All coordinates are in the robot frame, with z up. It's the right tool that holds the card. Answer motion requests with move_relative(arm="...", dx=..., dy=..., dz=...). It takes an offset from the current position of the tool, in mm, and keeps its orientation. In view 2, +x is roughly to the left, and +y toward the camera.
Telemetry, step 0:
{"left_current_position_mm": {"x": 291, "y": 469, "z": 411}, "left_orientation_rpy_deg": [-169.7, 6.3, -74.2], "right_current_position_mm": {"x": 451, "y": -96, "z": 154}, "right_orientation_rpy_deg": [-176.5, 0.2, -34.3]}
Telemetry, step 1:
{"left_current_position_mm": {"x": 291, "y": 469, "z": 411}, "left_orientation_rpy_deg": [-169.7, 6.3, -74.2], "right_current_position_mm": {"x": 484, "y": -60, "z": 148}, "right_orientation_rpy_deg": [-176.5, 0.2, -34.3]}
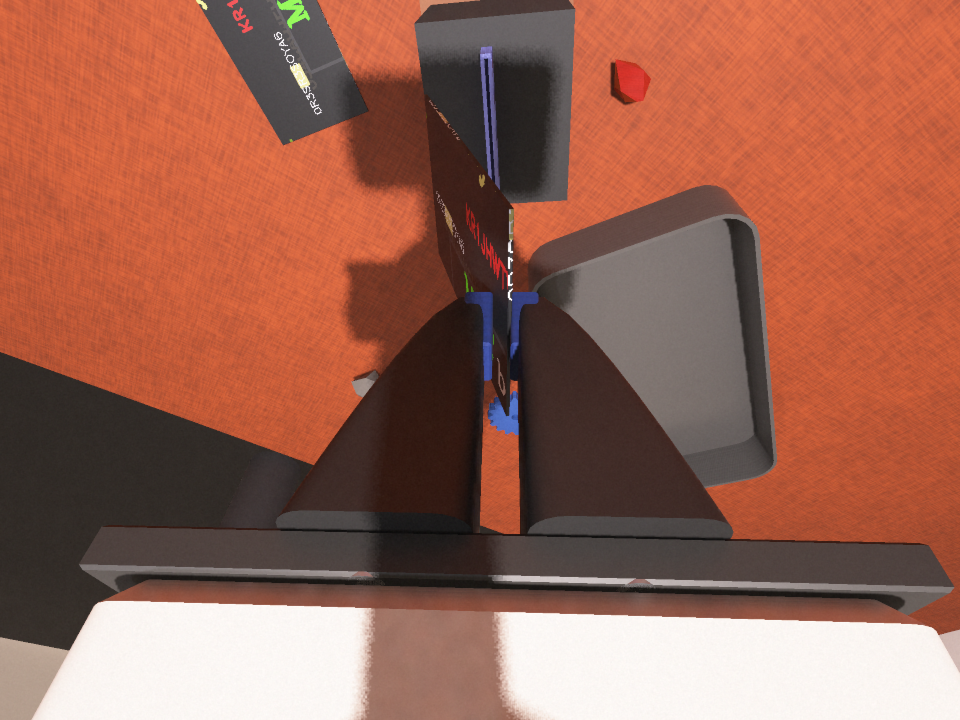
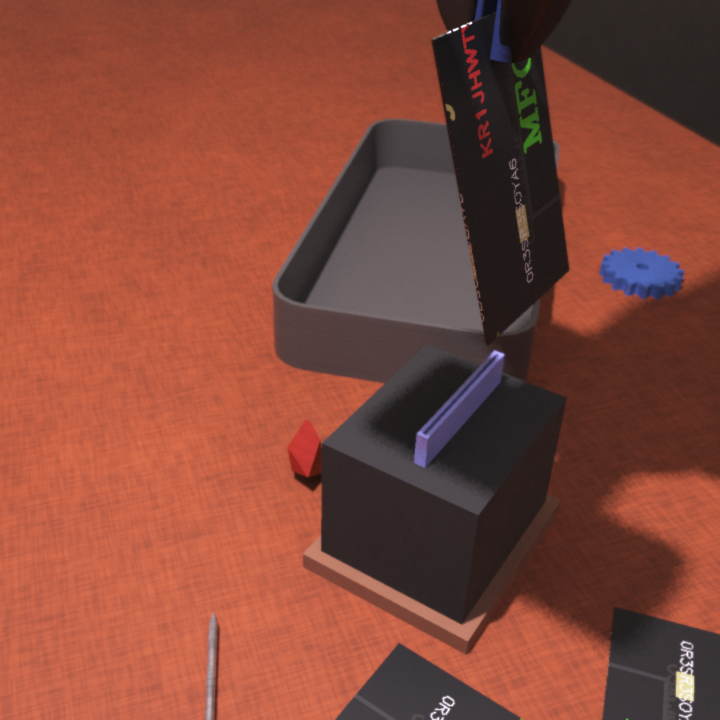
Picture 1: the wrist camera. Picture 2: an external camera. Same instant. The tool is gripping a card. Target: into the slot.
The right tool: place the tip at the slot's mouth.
move_relative(arm="right", dx=16, dy=-9, dz=-42)

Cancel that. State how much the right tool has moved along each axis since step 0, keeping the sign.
{"x": 33, "y": 36, "z": -6}
